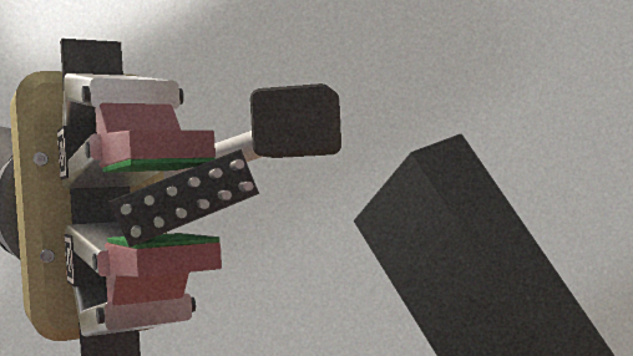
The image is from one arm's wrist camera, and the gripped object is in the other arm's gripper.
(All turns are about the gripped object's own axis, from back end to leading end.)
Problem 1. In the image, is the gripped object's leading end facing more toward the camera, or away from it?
Toward
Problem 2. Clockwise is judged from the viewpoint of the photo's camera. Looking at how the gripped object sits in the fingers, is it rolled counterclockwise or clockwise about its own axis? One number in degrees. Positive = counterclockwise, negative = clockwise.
20
